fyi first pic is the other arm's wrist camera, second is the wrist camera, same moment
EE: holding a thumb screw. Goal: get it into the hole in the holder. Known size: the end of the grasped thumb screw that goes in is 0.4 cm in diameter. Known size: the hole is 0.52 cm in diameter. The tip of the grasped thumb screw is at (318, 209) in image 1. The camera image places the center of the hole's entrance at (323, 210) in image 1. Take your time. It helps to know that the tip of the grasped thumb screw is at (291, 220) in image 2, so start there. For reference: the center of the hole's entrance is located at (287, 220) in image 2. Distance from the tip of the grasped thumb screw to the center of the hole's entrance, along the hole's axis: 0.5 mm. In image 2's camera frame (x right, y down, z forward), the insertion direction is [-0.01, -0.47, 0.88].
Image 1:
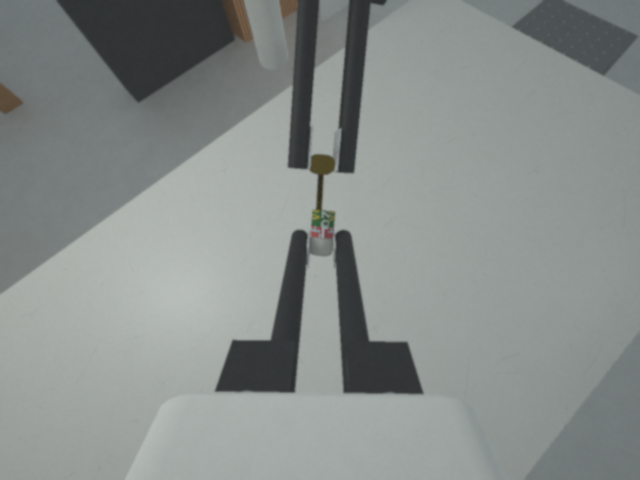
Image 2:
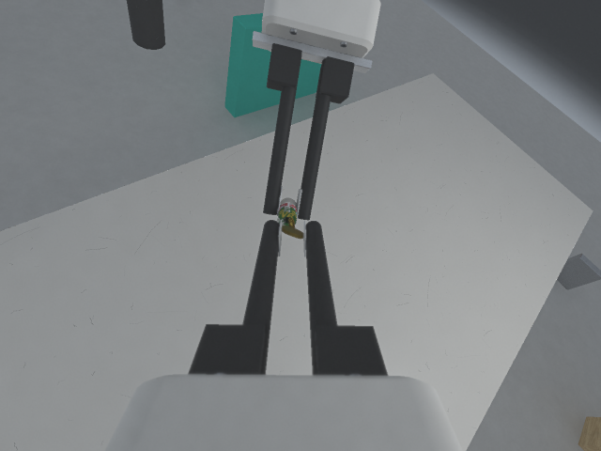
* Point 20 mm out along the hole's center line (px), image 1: (326, 175)
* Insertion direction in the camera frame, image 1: [-0.08, 0.99, 0.14]
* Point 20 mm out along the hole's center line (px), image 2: (286, 234)
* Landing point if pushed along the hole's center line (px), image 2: (291, 220)
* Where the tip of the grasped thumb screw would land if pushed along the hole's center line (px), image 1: (318, 210)
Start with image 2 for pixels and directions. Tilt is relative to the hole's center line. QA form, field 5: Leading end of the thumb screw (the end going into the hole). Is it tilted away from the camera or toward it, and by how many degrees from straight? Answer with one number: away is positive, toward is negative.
10°
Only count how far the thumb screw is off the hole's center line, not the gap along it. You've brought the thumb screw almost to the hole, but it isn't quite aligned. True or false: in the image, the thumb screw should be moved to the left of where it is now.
True
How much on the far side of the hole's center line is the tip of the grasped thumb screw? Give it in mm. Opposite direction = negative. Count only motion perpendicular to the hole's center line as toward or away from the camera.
-0.4
